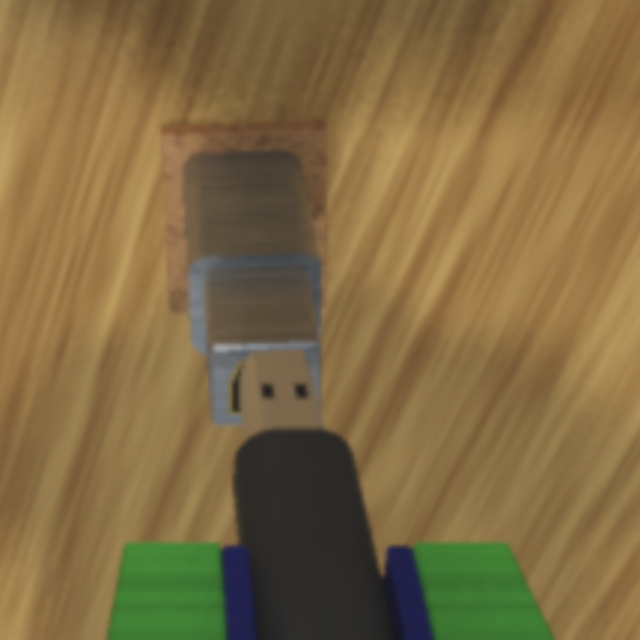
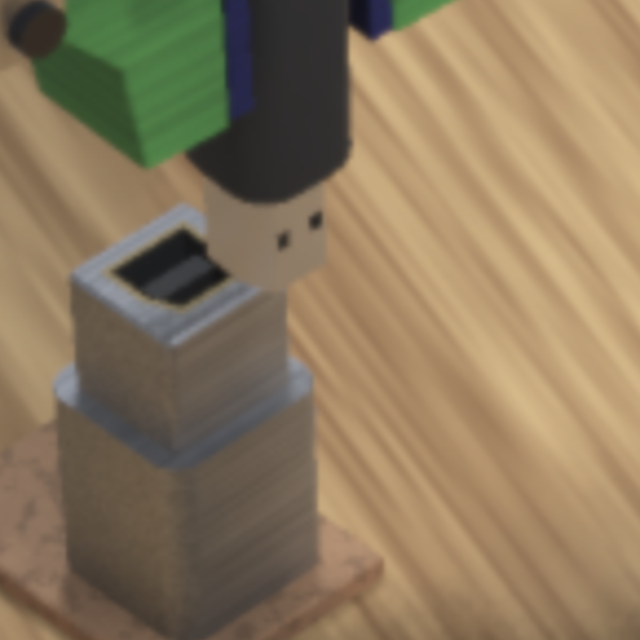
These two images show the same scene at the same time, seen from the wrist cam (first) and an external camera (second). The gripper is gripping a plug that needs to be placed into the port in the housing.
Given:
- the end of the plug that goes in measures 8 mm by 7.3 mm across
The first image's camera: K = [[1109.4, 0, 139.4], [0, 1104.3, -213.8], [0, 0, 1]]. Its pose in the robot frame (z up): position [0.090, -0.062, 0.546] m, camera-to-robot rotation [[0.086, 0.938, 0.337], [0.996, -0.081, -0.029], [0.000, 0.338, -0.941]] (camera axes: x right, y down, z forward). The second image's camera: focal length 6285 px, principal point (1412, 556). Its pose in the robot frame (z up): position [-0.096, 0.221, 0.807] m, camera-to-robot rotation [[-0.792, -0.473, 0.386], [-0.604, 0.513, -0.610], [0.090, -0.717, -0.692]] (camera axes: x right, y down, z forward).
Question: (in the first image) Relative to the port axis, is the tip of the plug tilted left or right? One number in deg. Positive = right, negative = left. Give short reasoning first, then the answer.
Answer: Tip at (275, 374)
20 mm back along its center line: (304, 545)
If it were straight, that would be at (300, 550)
The difference has a component of 5.2 px right
At about 10.58 px/mm, that's 5.2 / 10.58 = 0.5 mm
Its tail end leans asin(0.5 / 20) = 1° that way, so its tip points left
Answer: -1
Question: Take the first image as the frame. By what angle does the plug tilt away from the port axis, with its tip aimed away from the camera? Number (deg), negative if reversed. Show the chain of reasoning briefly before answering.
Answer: If it were straight, the plug would be seen about 48° from end-on
It's seen about 47° from end-on
Its tail end leans 48 - 47 = 1° toward the camera, so its tip points away from the camera
Answer: 1
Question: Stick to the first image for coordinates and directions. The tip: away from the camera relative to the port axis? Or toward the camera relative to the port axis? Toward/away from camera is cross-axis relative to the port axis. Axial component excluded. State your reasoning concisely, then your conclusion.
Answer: The first image: tip at (275, 374), port at (265, 387)
The second image: tip at (272, 258), port at (177, 270)
Let g be the gap along the axis, d the offset away from the first image's camera, and s the offset to the right in the first image
s ≈ 1.3 mm
In the first image it looks -1.1 mm out along the axis: 0.75 g + 0.66 d = -1.1
In the second image it looks 7.9 mm across the axis (right is positive): -0.71 d - 0.7 s = 7.9
Solving: g = 9.5 mm, d = -12.4 mm
Answer: Toward
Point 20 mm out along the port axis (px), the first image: (286, 545)
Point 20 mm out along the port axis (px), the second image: (166, 91)
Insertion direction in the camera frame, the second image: [-0.09, 0.72, 0.69]
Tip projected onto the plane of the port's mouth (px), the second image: (276, 341)
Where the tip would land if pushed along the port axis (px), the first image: (266, 308)
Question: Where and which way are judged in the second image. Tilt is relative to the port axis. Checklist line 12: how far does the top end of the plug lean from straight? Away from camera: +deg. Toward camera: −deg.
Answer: -2°
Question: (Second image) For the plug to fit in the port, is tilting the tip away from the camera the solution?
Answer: No
